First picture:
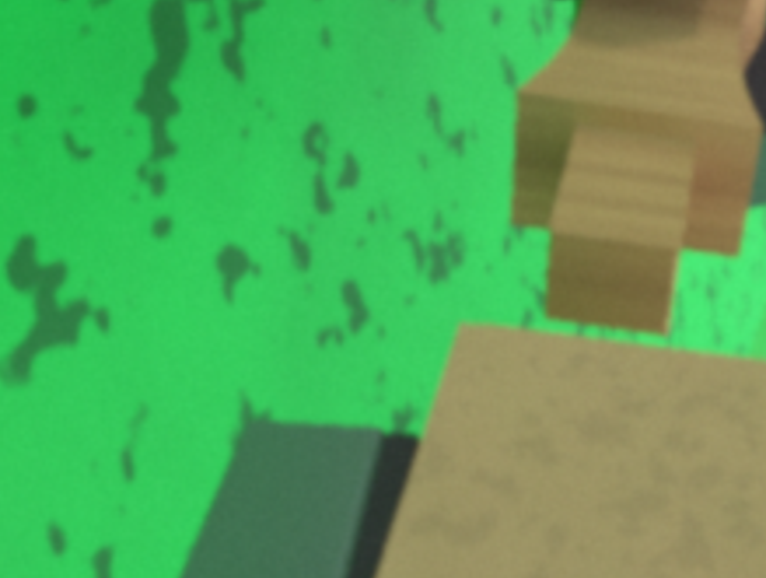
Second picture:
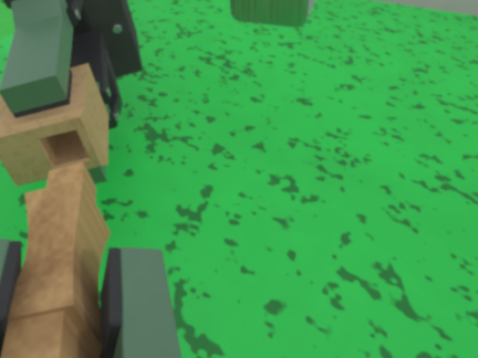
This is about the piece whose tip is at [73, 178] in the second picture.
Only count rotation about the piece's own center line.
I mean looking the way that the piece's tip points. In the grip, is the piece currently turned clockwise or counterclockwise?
Counterclockwise

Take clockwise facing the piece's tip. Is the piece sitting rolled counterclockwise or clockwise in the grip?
Clockwise

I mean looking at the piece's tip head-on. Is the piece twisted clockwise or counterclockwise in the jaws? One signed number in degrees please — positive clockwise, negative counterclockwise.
25

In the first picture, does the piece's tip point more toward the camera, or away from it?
Toward

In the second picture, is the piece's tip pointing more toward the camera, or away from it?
Away
